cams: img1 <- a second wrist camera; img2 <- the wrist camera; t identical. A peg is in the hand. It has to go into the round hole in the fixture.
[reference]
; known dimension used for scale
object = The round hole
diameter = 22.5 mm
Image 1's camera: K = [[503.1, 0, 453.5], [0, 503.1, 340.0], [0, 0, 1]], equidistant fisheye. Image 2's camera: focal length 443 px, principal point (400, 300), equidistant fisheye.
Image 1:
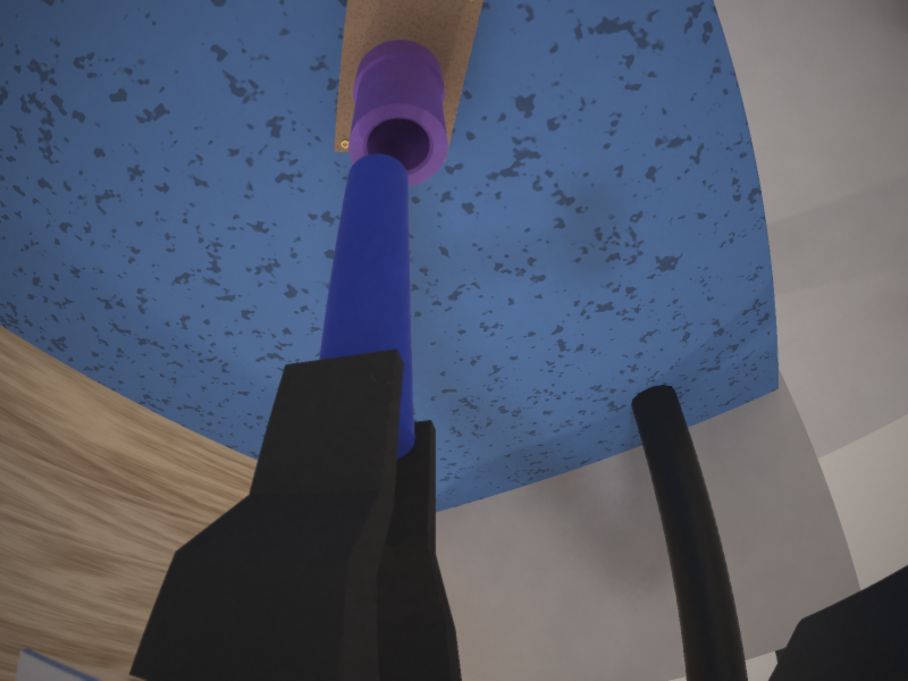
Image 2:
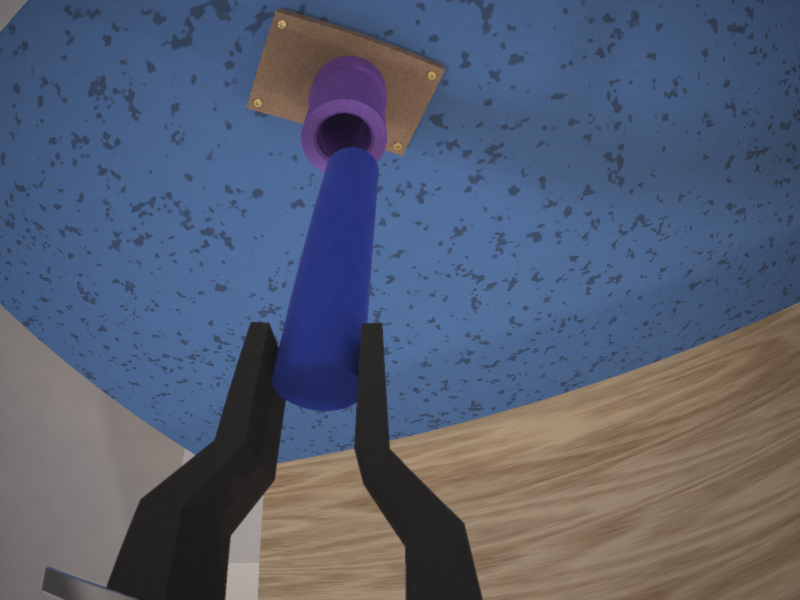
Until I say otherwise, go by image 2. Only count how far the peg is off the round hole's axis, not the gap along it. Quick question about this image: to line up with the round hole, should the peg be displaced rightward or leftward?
It should be displaced leftward.

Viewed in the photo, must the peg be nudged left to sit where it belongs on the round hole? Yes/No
Yes

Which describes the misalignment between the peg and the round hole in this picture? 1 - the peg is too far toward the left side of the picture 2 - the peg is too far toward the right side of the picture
2

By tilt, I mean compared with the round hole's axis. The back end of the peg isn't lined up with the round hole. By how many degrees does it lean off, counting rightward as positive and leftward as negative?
-4°

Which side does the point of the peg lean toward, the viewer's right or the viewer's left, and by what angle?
The viewer's right, 4°

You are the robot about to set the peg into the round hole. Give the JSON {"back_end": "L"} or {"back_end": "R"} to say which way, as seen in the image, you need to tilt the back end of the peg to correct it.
{"back_end": "R"}

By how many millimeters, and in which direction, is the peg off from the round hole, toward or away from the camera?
8 mm away from the camera
